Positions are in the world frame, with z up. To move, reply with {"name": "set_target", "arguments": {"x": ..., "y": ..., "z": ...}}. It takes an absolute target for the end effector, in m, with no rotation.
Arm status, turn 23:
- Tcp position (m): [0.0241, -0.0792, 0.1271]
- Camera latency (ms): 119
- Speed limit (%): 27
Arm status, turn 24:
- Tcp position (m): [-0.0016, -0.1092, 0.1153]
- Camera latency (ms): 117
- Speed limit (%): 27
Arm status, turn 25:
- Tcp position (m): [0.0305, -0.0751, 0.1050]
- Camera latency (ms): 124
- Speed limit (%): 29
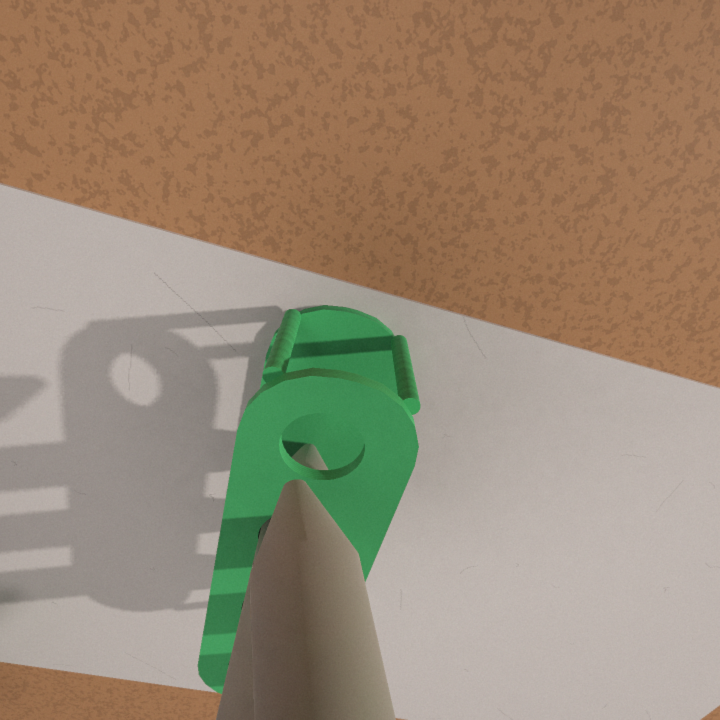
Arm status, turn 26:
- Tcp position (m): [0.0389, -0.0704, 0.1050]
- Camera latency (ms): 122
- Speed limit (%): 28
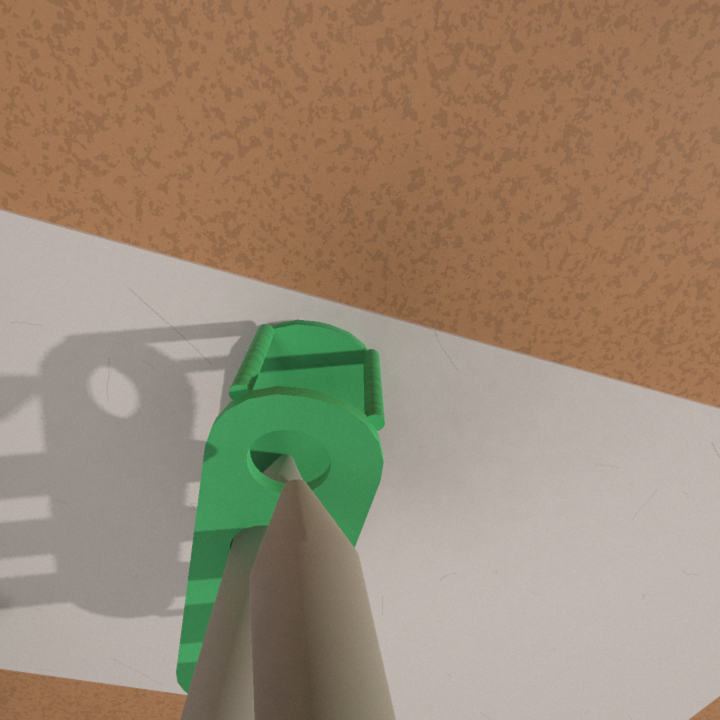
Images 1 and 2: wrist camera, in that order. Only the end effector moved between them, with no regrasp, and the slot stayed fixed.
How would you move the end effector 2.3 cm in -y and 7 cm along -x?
{"name": "set_target", "arguments": {"x": -0.0311, "y": -0.0934, "z": 0.1050}}
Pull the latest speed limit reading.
28%
